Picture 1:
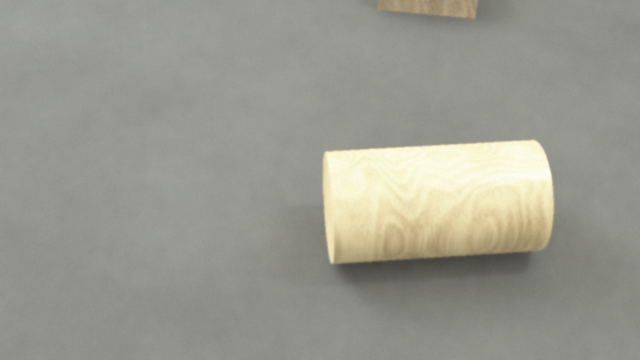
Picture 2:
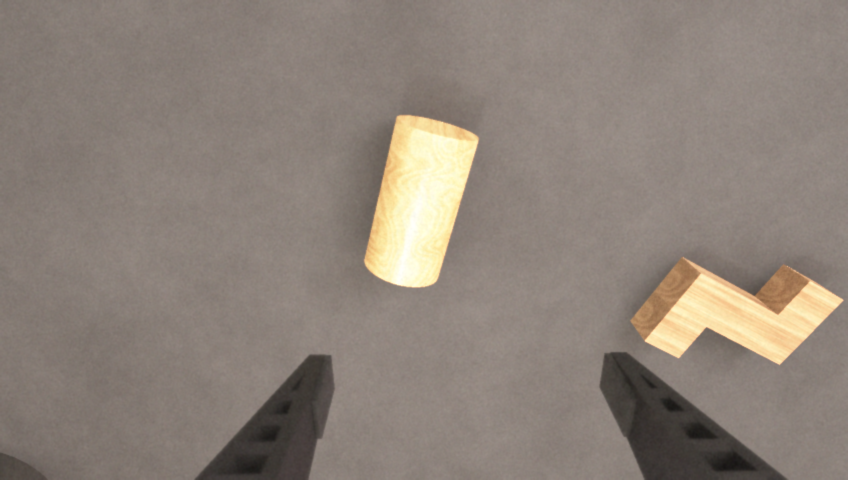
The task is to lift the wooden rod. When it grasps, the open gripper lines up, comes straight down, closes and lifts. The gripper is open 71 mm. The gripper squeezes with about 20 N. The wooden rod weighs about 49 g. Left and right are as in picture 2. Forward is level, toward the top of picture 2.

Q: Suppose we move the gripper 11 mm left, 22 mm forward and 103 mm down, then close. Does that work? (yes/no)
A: no

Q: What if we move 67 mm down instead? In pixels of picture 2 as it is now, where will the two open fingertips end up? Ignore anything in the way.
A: (362, 263) and (545, 262)

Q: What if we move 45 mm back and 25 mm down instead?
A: (355, 432) and (559, 430)
